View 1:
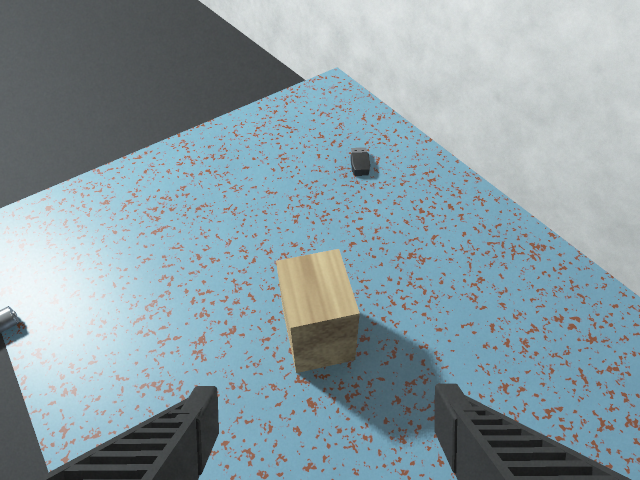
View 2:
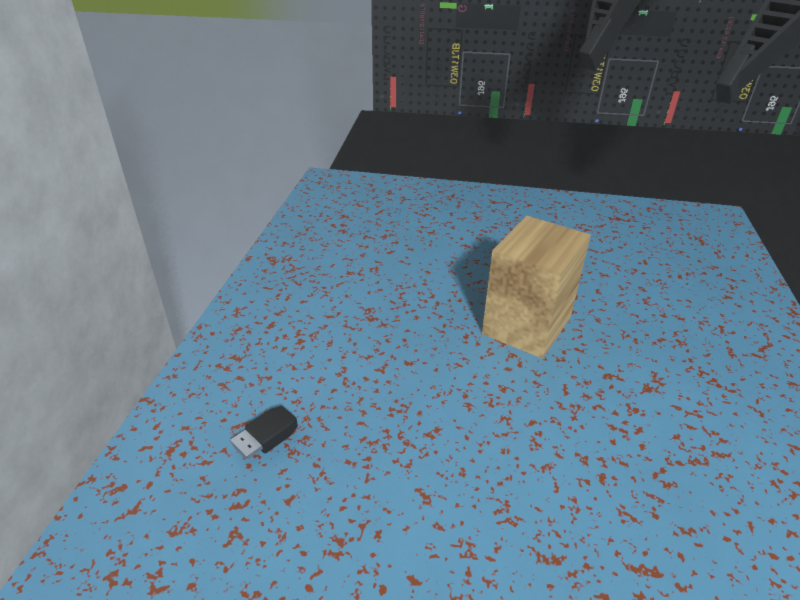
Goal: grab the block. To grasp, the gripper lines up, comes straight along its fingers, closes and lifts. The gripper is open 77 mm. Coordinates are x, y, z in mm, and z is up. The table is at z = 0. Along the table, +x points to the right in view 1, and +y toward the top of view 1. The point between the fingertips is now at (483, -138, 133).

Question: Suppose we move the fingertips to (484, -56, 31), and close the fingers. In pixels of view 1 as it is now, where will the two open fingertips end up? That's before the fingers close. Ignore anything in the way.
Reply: (266, 337) and (390, 335)

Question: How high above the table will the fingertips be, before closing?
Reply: 31 mm

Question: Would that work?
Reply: Yes
